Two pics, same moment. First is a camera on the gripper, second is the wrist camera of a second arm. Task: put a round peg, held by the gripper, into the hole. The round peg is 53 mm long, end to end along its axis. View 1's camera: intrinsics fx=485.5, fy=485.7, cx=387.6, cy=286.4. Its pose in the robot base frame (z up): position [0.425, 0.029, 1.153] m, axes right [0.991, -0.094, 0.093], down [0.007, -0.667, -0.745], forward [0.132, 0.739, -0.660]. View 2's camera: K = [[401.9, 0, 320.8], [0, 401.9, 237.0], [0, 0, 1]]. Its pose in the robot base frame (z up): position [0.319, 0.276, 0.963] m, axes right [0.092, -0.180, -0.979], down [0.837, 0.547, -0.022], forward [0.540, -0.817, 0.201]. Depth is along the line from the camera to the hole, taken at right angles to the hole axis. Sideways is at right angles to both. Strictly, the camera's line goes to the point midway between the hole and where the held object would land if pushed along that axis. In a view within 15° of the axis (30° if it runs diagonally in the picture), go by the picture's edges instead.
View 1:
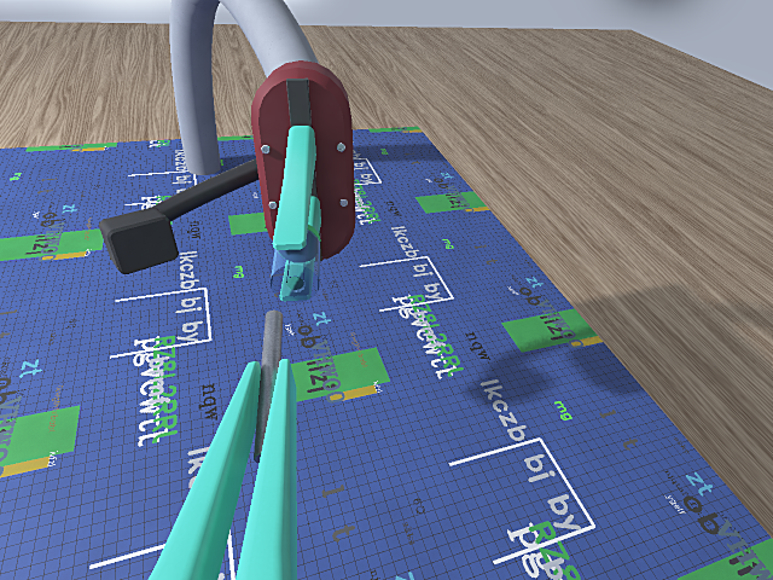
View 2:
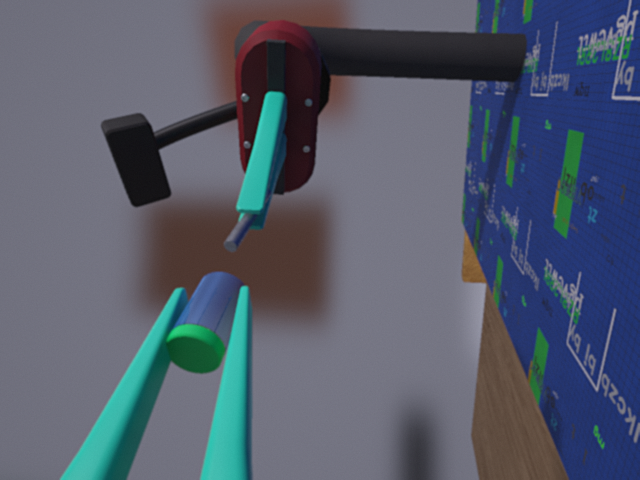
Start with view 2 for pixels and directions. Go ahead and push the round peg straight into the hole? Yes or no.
No. Swing the round peg's rear end 3 deg to the left, pivoting on its tip. Shift the round peg 0.0060 m to the right and 0.0029 m away from the viewer. Then slide it straight in.
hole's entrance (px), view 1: (295, 284)
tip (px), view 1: (274, 315)
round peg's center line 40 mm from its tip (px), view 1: (267, 415)
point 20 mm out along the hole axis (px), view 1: (292, 320)
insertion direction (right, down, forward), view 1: [-0.10, -0.63, 0.77]
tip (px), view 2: (230, 246)
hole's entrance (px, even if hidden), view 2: (224, 291)
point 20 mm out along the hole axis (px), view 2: (240, 259)
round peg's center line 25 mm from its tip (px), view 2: (249, 217)
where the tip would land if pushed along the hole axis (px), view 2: (212, 279)
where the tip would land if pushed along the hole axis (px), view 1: (279, 277)
